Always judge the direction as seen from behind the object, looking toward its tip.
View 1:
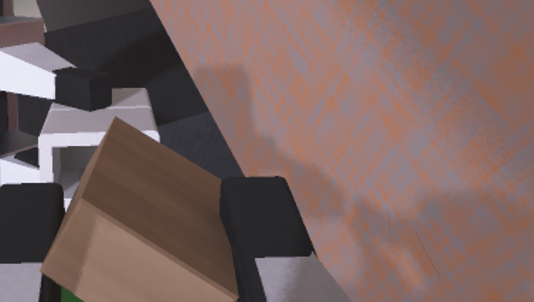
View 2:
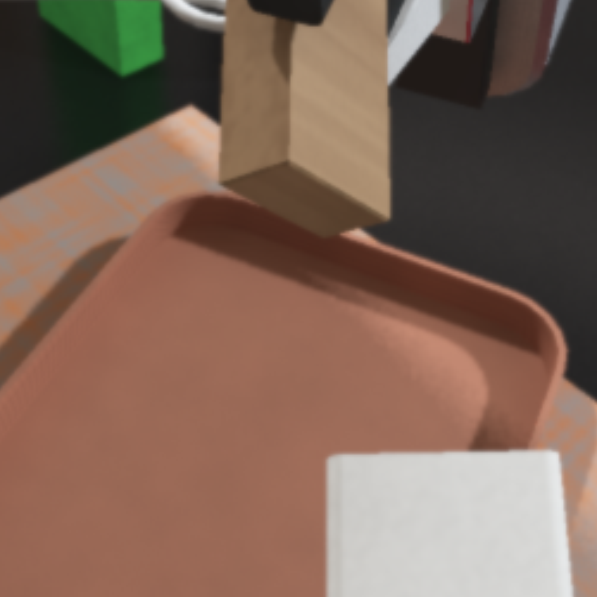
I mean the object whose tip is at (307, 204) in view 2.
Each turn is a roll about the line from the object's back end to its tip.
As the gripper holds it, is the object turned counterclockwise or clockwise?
clockwise
